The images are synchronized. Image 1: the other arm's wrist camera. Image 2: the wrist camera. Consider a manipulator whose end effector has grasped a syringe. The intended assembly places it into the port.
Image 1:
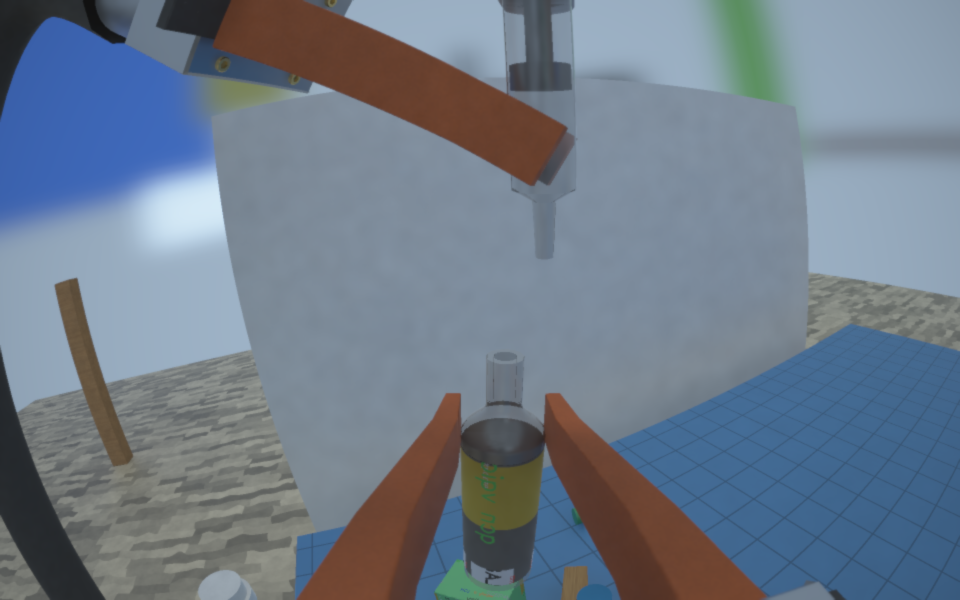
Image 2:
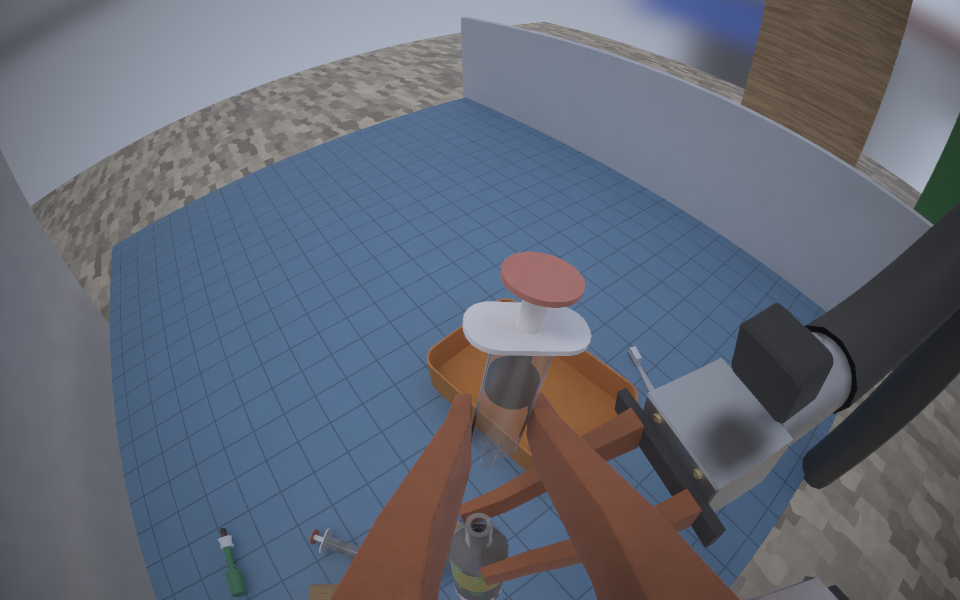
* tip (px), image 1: (544, 256)
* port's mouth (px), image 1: (505, 356)
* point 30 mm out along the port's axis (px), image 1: (508, 251)
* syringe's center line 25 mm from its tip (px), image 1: (543, 158)
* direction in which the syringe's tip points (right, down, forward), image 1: [0.05, 0.90, 0.43]
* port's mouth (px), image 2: (478, 524)
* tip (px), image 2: (486, 464)
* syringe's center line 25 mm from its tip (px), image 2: (498, 423)
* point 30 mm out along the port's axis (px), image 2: (479, 489)
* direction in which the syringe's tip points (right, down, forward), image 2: [-0.16, 0.76, 0.63]
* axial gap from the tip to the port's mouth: 29.9 mm
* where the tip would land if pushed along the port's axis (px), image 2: (484, 502)
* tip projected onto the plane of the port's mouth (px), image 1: (538, 364)
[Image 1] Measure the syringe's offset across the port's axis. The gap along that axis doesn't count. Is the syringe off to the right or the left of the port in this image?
The right
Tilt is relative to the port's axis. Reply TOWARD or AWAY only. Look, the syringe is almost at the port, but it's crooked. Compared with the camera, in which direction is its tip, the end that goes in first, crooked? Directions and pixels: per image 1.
AWAY
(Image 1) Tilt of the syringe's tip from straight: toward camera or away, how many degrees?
Away, 7.8°
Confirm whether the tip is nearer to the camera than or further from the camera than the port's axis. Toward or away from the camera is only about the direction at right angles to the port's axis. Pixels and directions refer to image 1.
nearer
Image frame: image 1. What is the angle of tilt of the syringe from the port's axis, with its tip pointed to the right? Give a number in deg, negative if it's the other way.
2.8
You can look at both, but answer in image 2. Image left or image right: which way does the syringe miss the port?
Image right
